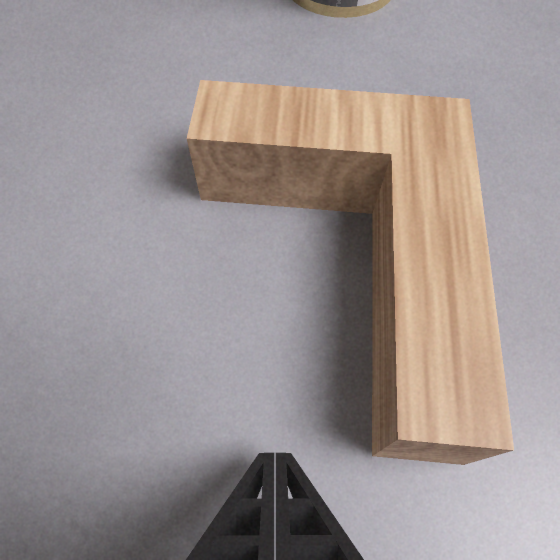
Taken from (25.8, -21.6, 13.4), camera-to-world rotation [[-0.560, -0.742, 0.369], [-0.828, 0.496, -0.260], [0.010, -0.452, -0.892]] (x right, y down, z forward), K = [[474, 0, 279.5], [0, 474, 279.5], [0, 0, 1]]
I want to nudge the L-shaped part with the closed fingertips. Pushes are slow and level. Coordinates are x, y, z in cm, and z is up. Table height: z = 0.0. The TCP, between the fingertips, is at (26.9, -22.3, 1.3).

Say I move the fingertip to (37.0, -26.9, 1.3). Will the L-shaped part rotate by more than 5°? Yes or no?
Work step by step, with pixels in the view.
The push goes from (275, 460) to (223, 121).
In the view, it goes mostly up.
The center of mass is at (371, 219). Projected to the push's height, it's at (369, 223).
The push's line passes left of the center of mass.
Pushing up, left of the center of mass, turns it clockwise.
Answer: Yes
